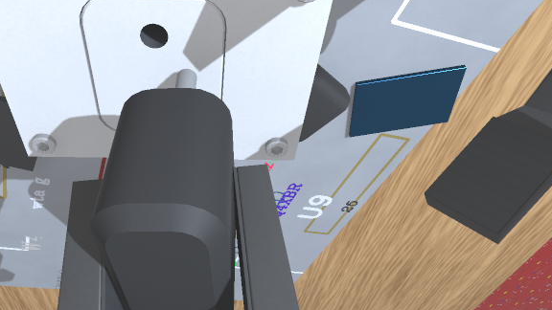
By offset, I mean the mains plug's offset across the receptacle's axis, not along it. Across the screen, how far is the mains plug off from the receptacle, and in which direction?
8.3 mm to the right
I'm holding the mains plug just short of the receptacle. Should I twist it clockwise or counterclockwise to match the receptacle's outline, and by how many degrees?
Clockwise, 6 degrees.
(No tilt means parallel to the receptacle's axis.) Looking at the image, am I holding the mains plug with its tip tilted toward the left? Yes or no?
No
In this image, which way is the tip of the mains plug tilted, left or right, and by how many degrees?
Right, 4 degrees
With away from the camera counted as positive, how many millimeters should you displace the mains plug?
-7.9 mm
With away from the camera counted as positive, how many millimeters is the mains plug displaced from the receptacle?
7.9 mm
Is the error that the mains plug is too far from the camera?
Yes
